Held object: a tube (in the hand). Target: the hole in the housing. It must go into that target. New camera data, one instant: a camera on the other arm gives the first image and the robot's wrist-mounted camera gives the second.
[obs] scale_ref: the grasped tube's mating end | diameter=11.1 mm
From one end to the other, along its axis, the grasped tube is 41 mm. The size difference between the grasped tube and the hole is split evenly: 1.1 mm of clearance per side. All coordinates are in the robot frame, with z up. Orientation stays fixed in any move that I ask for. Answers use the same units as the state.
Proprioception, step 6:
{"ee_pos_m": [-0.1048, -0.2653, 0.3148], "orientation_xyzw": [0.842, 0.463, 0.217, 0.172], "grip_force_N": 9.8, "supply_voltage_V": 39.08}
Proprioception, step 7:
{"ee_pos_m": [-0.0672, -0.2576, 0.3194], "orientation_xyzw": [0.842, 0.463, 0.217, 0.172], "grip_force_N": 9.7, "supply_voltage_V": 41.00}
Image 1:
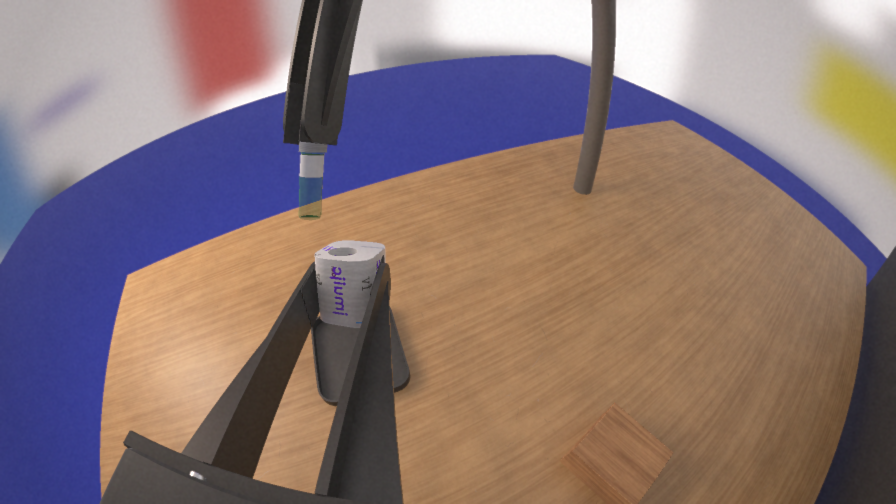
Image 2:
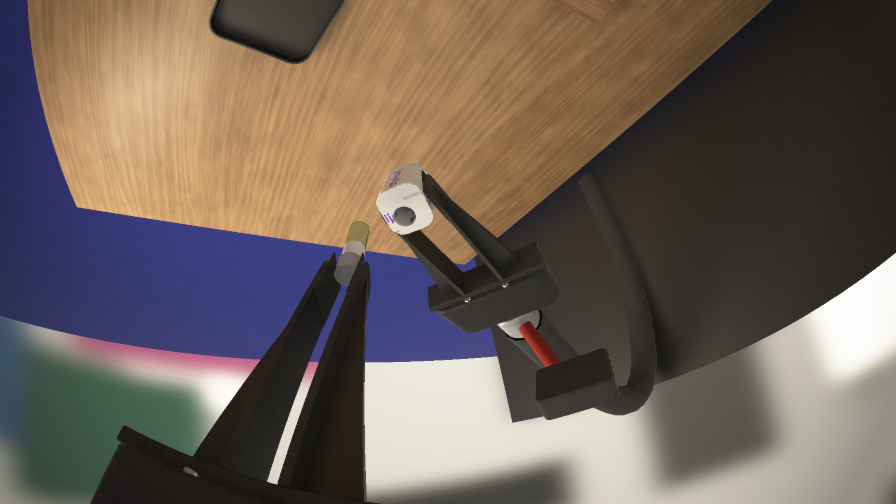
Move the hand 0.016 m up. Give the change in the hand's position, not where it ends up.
[0.0000, 0.0000, 0.0160]

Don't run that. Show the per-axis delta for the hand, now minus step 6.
[0.0376, 0.0077, 0.0046]

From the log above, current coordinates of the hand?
[-0.0672, -0.2576, 0.3194]
